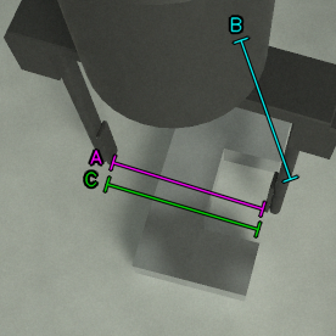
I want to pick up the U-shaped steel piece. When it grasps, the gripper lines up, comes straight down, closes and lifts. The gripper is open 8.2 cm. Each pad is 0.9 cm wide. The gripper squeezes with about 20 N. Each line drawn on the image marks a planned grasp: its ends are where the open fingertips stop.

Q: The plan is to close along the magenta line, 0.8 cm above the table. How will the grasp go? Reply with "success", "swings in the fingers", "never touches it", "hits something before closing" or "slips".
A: success
